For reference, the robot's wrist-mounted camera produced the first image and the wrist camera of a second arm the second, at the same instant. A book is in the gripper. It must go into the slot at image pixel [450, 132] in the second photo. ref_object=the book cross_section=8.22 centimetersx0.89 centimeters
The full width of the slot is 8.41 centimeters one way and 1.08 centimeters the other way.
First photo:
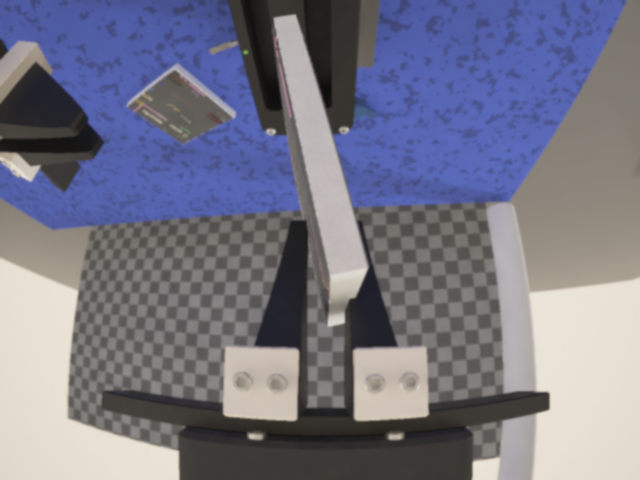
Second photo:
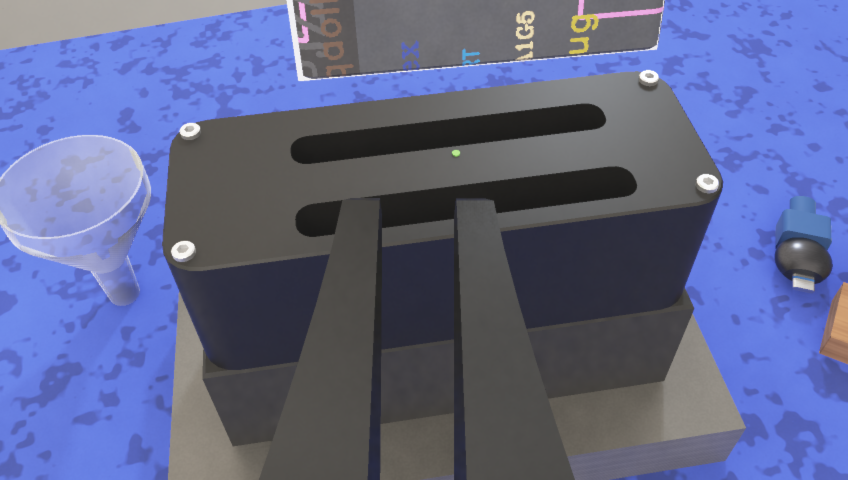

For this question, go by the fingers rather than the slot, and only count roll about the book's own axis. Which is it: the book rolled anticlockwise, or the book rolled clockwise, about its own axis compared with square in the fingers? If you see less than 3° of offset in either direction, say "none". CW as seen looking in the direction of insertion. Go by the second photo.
none
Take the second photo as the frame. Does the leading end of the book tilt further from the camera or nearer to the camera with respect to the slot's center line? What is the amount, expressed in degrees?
12° nearer
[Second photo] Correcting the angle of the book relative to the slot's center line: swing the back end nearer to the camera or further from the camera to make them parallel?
nearer
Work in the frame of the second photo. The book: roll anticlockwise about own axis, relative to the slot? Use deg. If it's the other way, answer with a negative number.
-1
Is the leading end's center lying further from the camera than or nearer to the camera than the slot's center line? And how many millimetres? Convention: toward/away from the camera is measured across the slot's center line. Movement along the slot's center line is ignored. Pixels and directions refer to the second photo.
8.7 mm nearer
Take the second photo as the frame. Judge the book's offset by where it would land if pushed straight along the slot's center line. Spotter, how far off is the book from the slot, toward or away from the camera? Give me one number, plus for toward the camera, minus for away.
+8.7 mm
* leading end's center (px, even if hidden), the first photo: [293, 102]
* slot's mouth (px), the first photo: [319, 47]
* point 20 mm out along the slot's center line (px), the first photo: [318, 75]
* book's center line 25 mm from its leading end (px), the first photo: [304, 151]
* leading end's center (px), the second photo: [480, 58]
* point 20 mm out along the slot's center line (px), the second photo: [451, 71]
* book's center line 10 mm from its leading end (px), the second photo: [480, 15]
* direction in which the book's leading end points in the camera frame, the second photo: [0.04, 0.80, 0.60]
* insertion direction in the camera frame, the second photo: [0.02, 0.65, 0.76]
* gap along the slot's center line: 30.3 mm
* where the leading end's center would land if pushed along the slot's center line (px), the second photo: [476, 156]
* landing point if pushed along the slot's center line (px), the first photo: [297, 56]
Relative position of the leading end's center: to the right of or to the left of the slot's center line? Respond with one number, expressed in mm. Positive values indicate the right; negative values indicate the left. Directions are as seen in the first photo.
-9.4
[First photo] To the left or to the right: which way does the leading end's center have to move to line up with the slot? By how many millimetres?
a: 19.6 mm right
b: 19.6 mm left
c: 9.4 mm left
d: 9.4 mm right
d
